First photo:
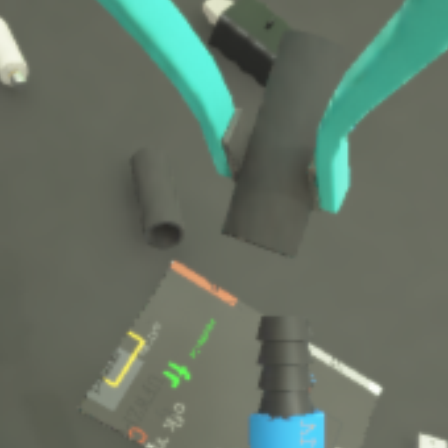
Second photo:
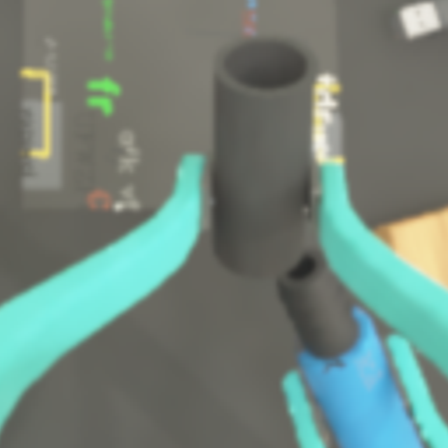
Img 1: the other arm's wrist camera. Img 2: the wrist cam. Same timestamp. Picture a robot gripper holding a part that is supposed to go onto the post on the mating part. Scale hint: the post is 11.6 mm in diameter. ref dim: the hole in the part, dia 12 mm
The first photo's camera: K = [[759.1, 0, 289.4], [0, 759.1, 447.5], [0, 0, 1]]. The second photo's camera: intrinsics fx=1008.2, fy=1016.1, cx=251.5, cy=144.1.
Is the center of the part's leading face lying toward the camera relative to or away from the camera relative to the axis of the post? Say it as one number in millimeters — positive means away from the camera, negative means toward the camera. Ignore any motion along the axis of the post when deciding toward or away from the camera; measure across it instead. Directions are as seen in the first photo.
-4.9

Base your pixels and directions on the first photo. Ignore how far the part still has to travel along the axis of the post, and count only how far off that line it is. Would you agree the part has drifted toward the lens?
Yes

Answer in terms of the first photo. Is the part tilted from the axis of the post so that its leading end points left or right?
left

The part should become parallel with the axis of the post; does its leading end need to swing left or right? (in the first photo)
right

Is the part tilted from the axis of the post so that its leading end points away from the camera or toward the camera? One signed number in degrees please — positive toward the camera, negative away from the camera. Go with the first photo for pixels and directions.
-4.3

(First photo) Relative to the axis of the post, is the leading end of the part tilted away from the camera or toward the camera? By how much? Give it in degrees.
4.3° away
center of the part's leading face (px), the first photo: [258, 246]
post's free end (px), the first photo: [284, 316]
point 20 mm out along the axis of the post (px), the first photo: [281, 212]
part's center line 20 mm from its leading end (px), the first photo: [292, 140]
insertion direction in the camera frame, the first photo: [0.02, 0.98, 0.17]
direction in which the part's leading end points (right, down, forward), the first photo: [-0.32, 0.92, 0.22]
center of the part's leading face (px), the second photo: [258, 245]
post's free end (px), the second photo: [300, 267]
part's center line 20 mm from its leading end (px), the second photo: [262, 152]
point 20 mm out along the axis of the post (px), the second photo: [264, 187]
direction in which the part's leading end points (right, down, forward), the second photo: [-0.03, 0.77, 0.64]
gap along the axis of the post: 13.2 mm
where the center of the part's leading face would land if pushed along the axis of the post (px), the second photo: [282, 297]
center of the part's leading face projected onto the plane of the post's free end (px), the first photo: [260, 316]
